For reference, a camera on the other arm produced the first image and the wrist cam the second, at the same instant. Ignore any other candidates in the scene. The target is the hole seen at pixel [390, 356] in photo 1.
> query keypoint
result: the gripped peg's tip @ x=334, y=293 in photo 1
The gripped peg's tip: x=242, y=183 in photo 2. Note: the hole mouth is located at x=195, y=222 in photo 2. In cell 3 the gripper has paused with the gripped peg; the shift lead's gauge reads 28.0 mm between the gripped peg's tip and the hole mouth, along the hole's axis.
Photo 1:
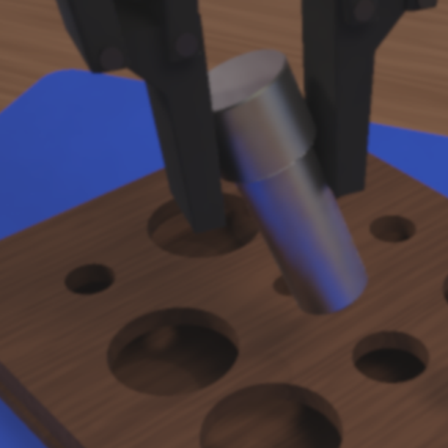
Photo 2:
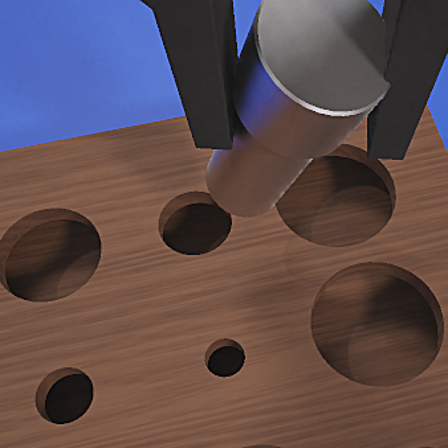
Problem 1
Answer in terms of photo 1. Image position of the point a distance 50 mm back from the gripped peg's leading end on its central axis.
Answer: x=259, y=135
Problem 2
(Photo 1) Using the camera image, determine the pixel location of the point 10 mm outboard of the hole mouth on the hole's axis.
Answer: x=392, y=331
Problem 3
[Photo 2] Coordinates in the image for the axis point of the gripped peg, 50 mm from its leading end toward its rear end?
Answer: x=301, y=86
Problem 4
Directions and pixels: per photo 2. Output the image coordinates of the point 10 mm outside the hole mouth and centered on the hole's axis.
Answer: x=190, y=206
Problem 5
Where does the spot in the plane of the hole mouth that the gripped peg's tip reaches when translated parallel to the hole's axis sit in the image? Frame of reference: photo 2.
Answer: x=248, y=232
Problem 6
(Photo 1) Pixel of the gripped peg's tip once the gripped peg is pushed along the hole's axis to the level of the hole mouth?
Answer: x=334, y=367
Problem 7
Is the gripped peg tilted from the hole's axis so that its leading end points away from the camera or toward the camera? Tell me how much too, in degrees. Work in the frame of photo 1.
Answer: Toward, 1 degree
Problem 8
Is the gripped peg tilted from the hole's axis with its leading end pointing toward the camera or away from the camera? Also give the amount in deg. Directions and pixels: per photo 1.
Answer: Toward, 1 degree
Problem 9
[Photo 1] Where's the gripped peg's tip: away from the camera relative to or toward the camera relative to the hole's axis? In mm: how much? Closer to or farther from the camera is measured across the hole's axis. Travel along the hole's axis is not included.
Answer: Toward, 6 mm
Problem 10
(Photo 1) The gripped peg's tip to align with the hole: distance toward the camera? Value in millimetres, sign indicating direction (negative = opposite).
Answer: -6
